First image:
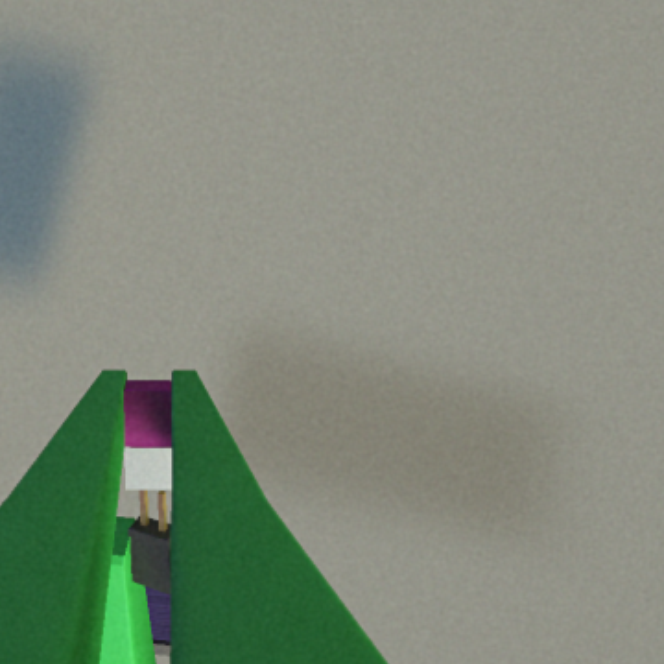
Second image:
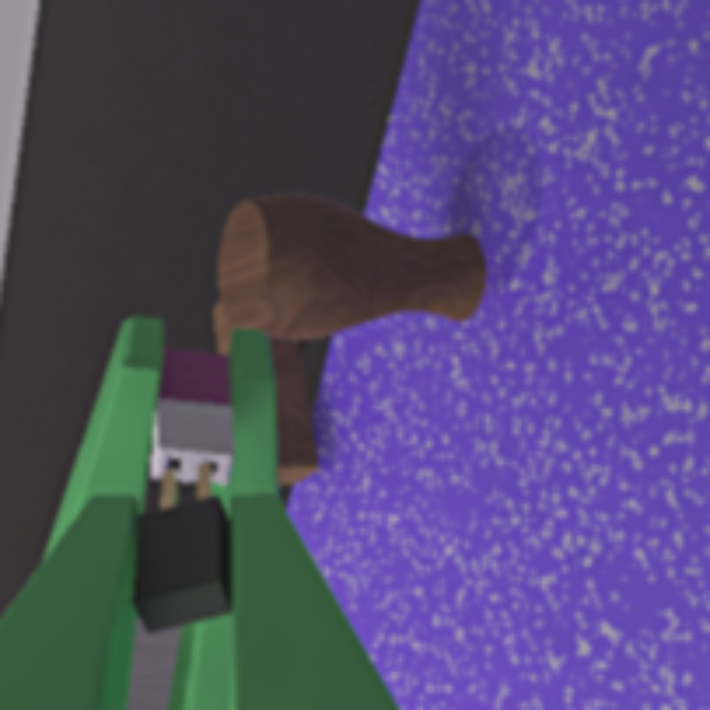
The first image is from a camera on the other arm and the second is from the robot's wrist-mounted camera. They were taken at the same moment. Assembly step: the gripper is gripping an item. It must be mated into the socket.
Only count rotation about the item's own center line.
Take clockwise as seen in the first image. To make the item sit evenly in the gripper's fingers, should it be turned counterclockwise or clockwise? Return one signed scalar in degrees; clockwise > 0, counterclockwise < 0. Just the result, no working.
-17.5

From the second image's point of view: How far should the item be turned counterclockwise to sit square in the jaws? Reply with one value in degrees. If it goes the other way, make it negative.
-17.5

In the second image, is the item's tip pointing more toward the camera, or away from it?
Away
